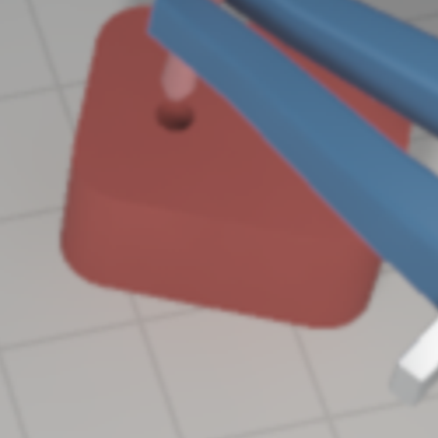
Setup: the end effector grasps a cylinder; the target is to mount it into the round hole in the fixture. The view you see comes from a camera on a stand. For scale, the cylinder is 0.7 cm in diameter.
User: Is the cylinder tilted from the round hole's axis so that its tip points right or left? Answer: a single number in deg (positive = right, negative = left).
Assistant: -4

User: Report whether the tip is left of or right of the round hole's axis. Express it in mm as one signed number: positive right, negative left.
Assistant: -1

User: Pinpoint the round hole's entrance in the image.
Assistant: (175, 115)

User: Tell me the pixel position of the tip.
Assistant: (174, 94)

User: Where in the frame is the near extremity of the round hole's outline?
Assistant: (172, 131)

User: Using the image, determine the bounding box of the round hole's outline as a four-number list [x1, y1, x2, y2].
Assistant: [155, 99, 194, 131]

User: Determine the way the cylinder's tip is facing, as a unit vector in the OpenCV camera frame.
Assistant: [-0.06, 0.60, 0.80]

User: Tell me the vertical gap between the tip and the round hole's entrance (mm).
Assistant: 7

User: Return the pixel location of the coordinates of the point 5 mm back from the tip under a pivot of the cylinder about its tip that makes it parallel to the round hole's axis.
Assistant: (177, 79)

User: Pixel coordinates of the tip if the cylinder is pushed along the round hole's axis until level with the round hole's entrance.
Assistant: (171, 113)
